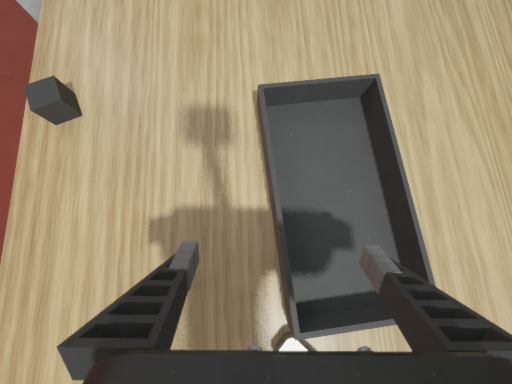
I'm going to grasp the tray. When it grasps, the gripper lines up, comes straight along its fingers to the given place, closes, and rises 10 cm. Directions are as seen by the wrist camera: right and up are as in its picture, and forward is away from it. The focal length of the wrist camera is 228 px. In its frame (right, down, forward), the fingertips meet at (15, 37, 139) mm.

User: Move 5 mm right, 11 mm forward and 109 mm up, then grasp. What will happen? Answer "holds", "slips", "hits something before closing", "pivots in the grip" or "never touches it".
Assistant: never touches it

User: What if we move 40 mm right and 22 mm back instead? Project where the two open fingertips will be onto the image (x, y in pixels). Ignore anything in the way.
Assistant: (267, 262) and (457, 265)

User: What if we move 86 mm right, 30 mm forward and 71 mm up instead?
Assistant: (325, 144) and (456, 148)

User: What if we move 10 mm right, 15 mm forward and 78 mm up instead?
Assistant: (219, 129) and (365, 134)

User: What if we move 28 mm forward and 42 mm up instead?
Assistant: (208, 183) and (343, 187)
